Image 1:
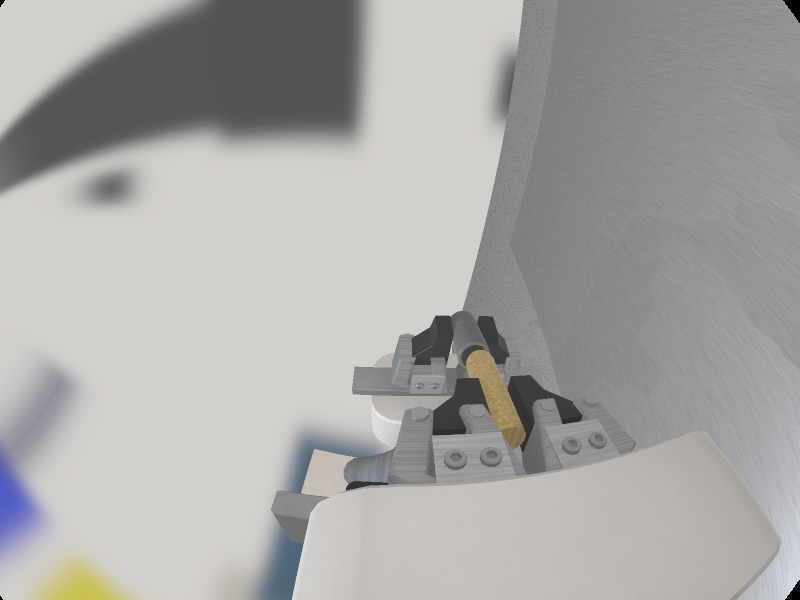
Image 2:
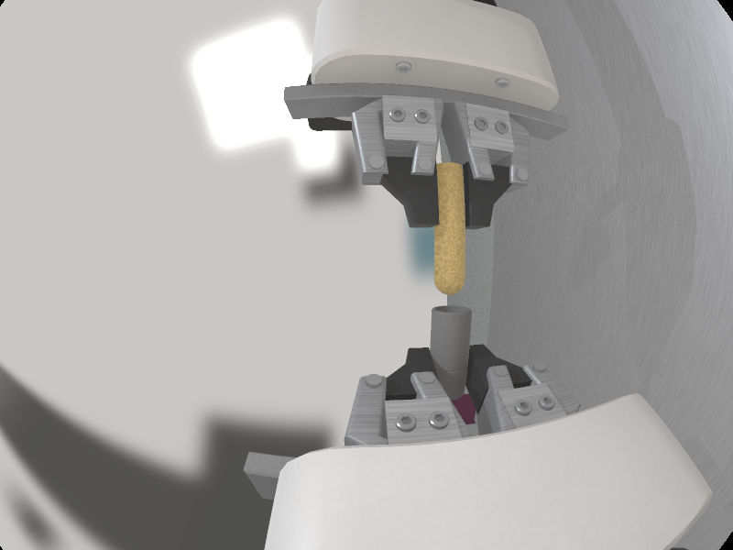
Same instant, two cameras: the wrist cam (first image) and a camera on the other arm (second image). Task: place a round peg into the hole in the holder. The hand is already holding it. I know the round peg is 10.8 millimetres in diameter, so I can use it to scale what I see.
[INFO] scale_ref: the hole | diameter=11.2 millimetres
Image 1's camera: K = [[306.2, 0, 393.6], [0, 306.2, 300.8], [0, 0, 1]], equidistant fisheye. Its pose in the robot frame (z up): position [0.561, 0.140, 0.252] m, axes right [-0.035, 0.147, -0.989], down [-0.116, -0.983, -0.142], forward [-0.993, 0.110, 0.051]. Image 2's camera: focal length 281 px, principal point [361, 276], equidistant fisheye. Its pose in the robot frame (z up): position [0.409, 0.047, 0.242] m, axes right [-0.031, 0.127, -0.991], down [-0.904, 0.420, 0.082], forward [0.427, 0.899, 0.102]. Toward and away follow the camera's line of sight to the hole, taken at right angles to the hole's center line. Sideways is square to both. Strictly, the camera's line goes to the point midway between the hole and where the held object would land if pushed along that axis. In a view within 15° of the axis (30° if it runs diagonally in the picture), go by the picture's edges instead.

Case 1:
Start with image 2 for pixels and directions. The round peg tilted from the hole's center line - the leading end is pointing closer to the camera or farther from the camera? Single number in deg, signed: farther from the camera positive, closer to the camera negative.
0

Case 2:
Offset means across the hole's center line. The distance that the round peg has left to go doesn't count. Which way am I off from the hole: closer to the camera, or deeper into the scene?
Deeper into the scene.
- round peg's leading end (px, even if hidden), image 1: [477, 356]
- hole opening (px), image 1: [474, 356]
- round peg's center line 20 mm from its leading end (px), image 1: [489, 388]
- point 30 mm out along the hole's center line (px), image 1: [491, 405]
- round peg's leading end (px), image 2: [449, 294]
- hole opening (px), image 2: [451, 309]
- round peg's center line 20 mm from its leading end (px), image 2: [449, 235]
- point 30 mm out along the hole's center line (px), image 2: [452, 218]
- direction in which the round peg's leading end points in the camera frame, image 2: [0.00, 1.00, 0.08]
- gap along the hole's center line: 4.5 mm
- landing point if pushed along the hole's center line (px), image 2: [448, 307]
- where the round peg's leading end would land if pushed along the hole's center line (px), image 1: [474, 350]
